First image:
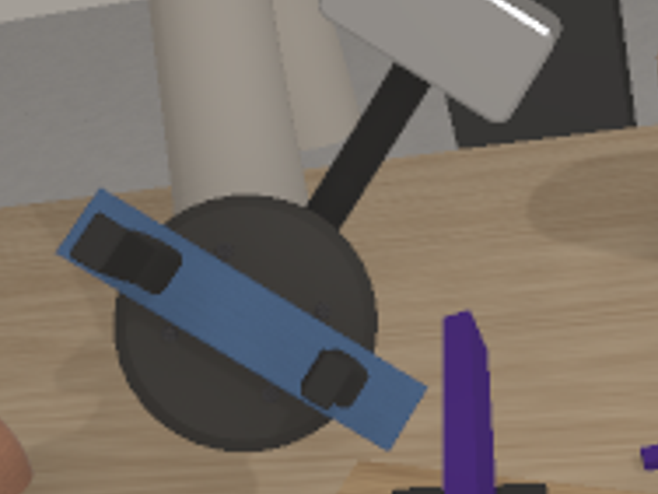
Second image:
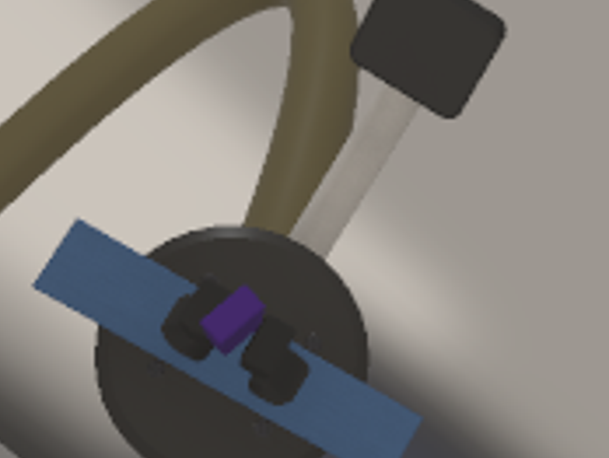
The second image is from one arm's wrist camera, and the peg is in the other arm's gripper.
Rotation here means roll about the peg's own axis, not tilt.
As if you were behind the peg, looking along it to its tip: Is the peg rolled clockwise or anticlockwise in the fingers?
anticlockwise
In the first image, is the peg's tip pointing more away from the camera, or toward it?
away
